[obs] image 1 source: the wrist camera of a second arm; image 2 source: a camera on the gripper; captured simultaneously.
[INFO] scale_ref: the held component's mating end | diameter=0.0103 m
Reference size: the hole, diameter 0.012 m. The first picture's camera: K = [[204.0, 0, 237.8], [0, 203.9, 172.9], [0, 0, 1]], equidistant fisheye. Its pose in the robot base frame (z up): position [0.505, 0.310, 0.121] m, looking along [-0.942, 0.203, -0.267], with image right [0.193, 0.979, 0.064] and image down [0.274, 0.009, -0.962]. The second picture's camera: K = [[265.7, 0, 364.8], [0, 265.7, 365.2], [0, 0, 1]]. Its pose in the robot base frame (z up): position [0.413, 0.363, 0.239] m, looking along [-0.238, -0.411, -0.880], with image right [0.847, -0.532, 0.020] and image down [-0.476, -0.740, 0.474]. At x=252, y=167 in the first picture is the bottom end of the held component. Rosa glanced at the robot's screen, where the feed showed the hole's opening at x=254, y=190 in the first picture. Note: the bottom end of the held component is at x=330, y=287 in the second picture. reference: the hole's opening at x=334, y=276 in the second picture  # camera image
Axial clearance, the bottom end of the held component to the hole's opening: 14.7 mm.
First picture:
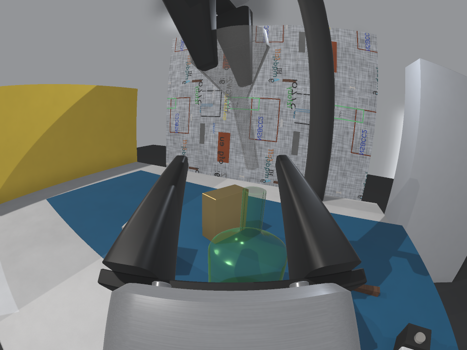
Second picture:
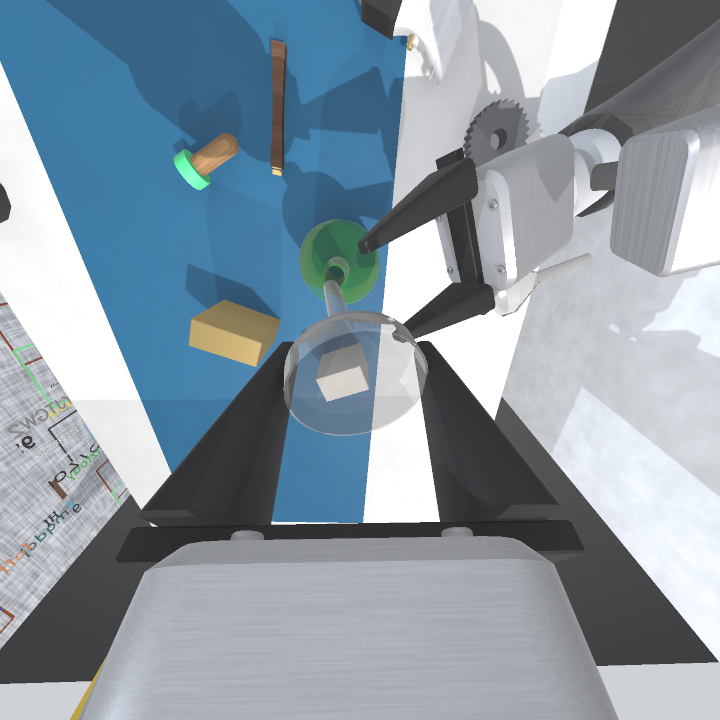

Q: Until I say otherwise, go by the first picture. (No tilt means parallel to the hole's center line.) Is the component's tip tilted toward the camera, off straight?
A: No.

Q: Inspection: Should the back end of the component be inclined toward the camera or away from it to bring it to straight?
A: The back end should be inclined 8° away from the camera.

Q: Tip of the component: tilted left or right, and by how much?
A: Right by 14°

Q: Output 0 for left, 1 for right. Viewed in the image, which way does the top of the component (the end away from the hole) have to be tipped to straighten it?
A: 1

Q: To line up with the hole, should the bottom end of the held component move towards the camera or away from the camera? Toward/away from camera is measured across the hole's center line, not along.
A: towards

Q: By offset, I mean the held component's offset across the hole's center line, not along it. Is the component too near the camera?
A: No

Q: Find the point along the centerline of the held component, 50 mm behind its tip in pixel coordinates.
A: x=237, y=88

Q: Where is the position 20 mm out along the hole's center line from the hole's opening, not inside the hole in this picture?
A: x=257, y=160

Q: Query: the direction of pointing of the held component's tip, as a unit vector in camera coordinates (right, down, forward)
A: [0.19, 0.91, 0.36]

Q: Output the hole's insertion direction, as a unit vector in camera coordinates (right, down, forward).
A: [-0.06, 0.96, 0.27]

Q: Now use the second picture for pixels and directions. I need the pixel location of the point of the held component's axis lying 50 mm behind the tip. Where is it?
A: x=344, y=337

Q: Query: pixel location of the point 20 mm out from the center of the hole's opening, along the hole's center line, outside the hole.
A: x=331, y=283

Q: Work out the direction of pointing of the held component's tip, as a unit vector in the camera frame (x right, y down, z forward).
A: [-0.21, -0.63, 0.75]

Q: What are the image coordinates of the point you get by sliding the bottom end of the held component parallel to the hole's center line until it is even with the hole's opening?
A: x=333, y=281

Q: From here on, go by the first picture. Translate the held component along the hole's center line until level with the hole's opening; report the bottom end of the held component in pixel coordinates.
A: x=250, y=189
